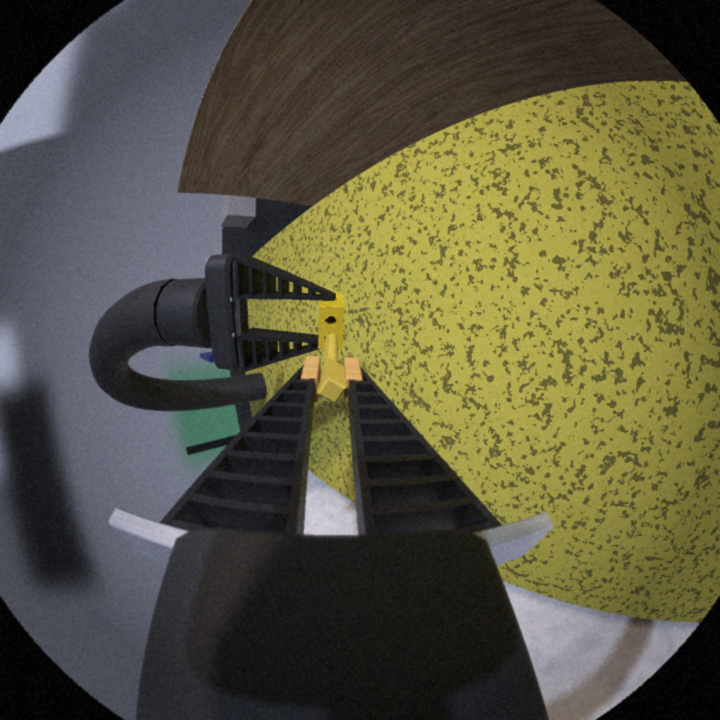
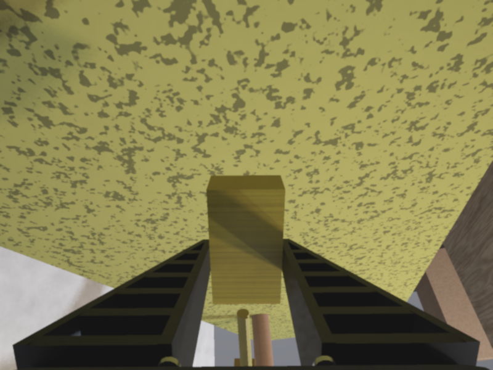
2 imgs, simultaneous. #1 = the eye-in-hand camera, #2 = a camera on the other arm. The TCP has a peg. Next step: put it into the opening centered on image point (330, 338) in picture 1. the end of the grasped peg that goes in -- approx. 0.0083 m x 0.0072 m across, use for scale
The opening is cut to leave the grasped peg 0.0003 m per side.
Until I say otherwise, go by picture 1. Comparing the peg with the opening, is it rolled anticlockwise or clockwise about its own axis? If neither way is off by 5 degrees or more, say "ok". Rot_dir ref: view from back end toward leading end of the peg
Clockwise

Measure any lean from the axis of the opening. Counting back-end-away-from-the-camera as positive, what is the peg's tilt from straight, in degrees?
-2 degrees

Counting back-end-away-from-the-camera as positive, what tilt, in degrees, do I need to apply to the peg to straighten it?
2 degrees

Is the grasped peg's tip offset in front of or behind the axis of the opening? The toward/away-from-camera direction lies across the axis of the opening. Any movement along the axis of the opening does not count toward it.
In front

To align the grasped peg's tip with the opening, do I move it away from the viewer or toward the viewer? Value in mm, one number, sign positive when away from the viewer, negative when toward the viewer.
6.1
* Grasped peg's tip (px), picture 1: [332, 337]
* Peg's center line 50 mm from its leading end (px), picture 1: [332, 364]
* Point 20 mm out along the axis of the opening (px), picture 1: [330, 347]
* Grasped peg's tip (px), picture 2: [242, 313]
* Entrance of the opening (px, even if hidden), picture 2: [231, 291]
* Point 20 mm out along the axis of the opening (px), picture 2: [232, 319]
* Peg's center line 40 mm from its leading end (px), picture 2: [246, 363]
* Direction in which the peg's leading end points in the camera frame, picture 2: [-0.05, -0.93, -0.36]
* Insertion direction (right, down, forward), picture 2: [0.00, -0.93, -0.36]
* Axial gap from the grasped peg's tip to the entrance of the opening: 16.6 mm
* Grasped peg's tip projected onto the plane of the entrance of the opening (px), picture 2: [242, 289]
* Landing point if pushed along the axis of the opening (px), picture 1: [332, 330]
